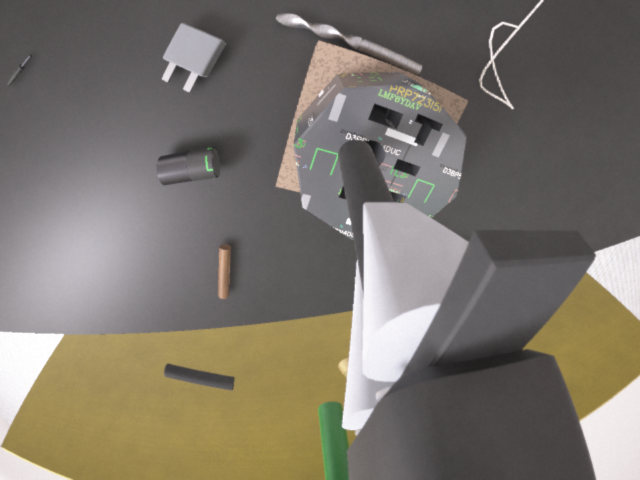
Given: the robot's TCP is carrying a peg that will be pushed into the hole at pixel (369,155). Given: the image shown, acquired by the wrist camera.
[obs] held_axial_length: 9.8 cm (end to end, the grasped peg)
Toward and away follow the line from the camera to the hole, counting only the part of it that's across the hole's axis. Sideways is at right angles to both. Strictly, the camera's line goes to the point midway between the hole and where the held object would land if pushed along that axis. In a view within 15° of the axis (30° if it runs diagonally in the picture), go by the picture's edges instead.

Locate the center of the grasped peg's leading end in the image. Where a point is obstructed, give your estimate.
(354, 154)

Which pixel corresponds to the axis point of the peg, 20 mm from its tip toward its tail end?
(359, 169)

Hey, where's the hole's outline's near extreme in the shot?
(364, 141)

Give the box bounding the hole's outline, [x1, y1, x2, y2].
[353, 140, 385, 169]

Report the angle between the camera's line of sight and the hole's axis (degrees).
26°

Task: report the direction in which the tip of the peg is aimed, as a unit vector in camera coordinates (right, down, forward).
[-0.03, -0.66, 0.75]

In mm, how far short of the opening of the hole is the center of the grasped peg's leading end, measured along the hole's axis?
14.5 mm

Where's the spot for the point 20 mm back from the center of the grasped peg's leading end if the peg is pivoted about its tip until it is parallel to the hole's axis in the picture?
(359, 169)

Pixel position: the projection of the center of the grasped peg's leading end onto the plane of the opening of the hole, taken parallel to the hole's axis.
(352, 144)

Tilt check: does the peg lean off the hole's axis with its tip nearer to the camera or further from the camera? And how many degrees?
nearer, 1°

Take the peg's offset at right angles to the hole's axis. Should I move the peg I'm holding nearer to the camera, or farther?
I should move it farther.

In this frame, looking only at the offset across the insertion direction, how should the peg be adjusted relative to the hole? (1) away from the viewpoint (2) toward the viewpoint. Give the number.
1
